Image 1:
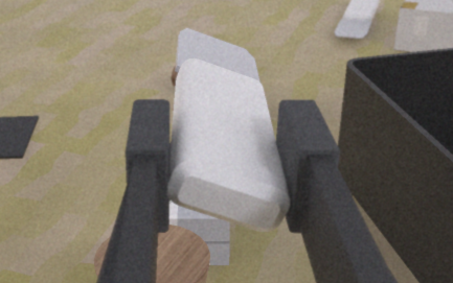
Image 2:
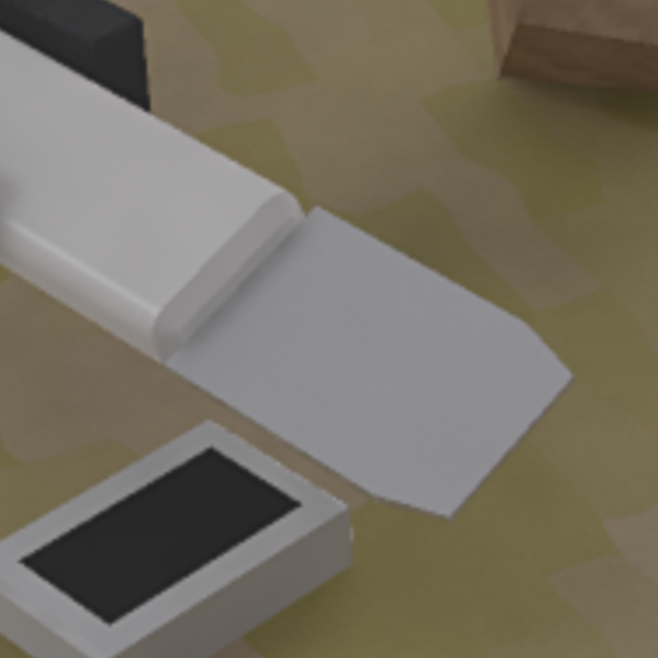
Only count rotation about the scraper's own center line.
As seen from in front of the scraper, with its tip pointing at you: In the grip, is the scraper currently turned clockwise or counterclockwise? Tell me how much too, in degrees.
Counterclockwise, 20°

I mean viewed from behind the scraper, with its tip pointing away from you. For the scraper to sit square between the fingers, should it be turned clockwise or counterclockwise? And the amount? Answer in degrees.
Counterclockwise, 20°

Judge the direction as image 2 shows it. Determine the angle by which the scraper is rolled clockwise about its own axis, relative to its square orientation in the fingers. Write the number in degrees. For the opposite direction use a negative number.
-20

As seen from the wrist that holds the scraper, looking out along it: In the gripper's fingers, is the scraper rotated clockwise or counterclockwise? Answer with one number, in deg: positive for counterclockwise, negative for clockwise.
-20
